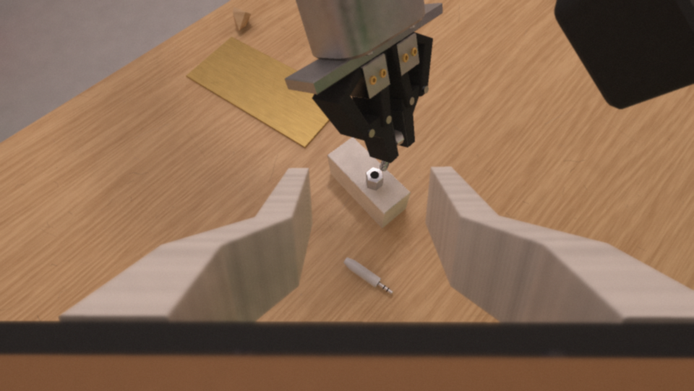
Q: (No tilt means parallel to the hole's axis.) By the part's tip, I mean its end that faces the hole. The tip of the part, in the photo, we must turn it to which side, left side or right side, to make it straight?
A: right
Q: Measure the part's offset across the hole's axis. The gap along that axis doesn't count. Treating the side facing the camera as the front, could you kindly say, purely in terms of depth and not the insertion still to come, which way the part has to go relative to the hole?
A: Toward the back
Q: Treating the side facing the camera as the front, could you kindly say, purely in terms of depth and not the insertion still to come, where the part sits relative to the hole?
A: In front of it
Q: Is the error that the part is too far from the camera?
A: No
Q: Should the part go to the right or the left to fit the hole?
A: It should go to the left.
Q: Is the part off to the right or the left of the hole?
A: It's off to the right.
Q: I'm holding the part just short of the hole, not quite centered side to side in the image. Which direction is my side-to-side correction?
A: Leftward.
